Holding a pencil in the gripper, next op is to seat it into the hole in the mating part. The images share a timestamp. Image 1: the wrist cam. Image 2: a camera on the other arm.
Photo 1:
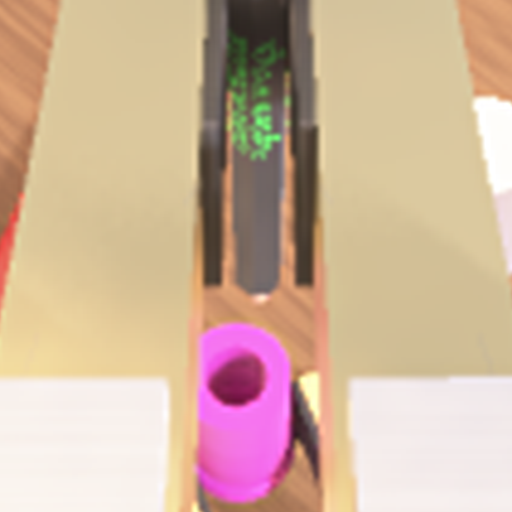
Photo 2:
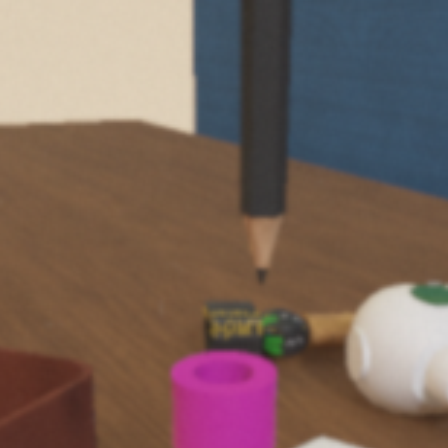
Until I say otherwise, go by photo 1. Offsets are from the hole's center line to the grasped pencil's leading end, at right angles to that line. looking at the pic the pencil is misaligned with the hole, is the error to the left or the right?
to the right

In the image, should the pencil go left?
Yes

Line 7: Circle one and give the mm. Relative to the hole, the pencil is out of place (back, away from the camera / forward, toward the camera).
Back, away from the camera, 7.5 mm
